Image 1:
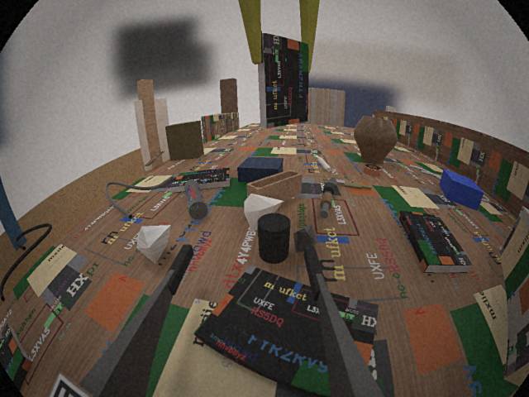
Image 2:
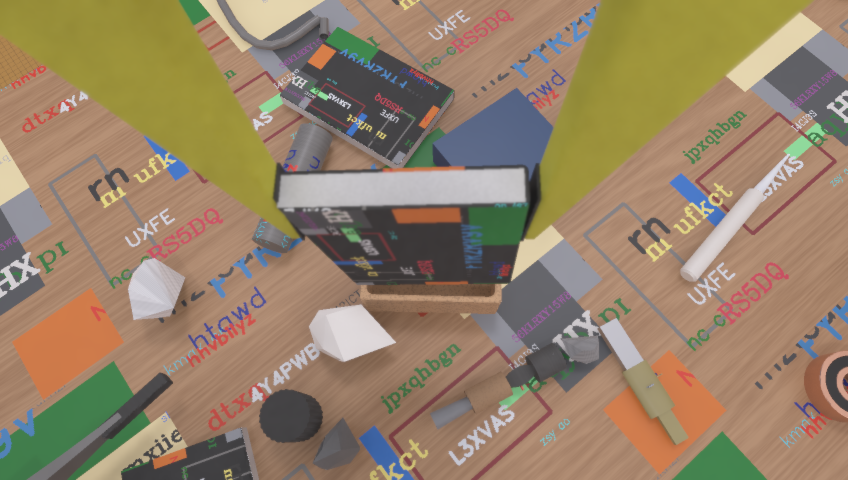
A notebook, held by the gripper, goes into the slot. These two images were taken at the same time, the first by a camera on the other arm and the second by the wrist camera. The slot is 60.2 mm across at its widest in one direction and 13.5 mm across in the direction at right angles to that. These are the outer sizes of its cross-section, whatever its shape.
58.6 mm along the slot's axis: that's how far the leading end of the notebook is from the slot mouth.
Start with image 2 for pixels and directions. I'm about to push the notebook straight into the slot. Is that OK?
Not yet. Tilt the notebook's back end 4.1° right and 2.9° up in the image, pivoting on its lower end. Shift the notebook 12 mm up in the image. Then guide it straight in.
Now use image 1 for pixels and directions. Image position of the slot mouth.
(276, 178)
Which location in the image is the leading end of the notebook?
(286, 123)
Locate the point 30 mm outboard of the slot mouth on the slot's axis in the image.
(276, 150)
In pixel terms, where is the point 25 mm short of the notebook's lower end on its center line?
(286, 97)
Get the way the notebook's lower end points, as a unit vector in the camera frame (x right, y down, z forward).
[0.03, 0.82, 0.57]
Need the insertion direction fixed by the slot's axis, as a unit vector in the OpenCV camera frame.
[0.02, 0.87, 0.50]
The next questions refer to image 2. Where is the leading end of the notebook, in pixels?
(432, 271)
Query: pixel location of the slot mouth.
(430, 281)
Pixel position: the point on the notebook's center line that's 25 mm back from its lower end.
(425, 253)
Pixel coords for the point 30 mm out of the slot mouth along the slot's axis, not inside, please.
(429, 262)
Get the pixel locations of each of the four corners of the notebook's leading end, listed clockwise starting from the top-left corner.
(356, 259), (510, 257), (511, 283), (354, 285)
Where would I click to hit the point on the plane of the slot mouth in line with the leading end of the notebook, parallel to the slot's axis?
(433, 306)
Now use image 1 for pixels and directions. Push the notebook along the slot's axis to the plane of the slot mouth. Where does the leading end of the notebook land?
(285, 180)
